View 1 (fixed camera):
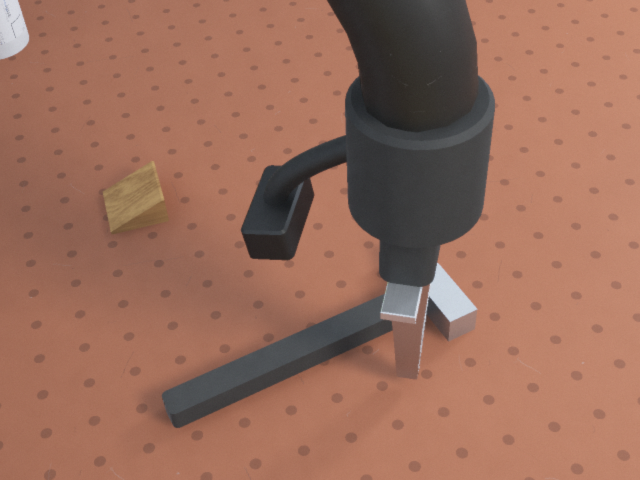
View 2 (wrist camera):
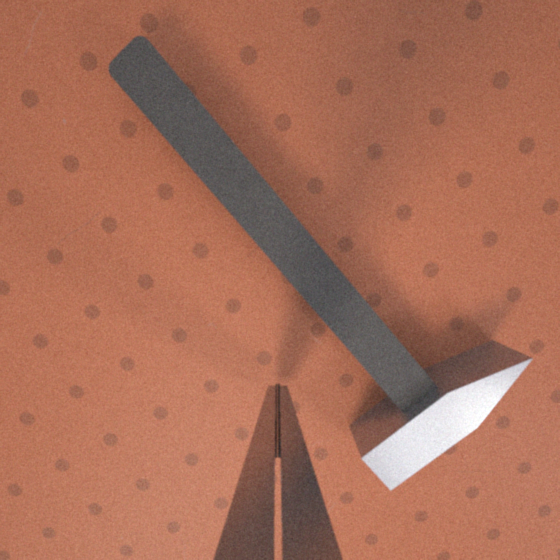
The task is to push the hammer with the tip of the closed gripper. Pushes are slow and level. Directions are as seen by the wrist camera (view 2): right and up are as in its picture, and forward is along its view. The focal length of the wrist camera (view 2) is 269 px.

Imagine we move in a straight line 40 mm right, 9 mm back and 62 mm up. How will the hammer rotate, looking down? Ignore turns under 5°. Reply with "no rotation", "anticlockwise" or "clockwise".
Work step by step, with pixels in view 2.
The push goes from (277, 396) to (366, 268).
In view 2, it goes mostly up.
The center of mass is at (407, 393).
The push's line passes left of the center of mass.
Pushing up, left of the center of mass, turns it clockwise.
Answer: clockwise
